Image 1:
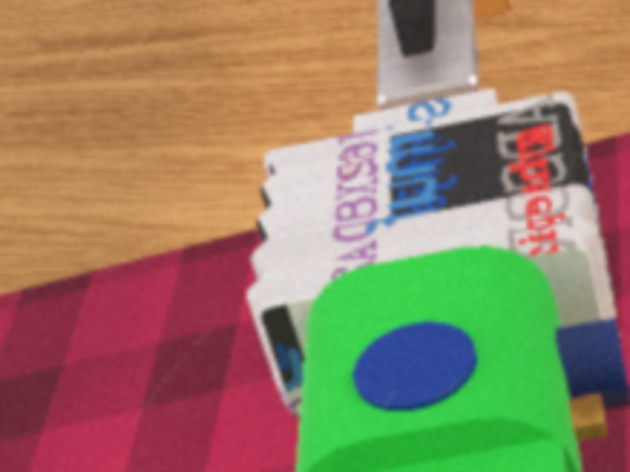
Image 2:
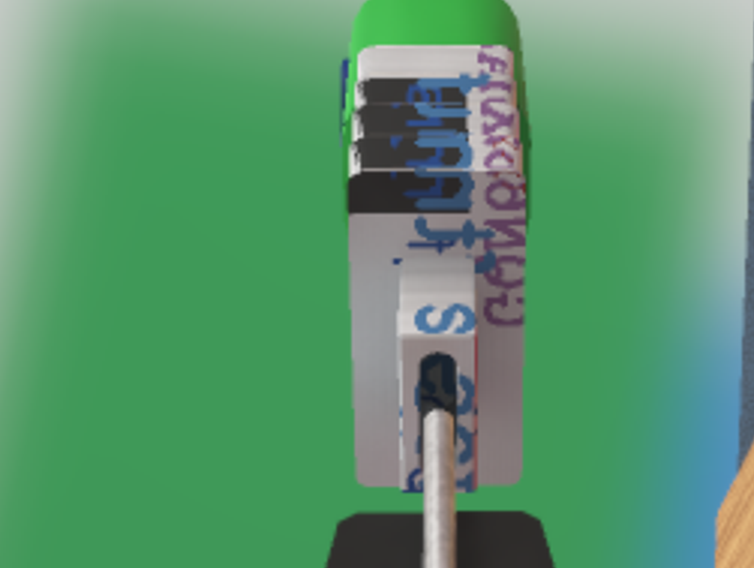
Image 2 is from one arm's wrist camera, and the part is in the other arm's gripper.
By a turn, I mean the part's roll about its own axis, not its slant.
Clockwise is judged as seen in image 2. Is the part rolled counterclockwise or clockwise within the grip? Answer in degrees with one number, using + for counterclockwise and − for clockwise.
-12
